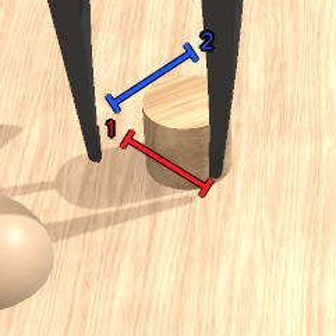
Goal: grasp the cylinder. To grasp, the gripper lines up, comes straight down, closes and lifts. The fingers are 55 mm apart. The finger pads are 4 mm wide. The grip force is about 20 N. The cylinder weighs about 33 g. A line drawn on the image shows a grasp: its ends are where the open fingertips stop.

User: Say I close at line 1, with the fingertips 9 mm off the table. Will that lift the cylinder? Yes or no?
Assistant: No
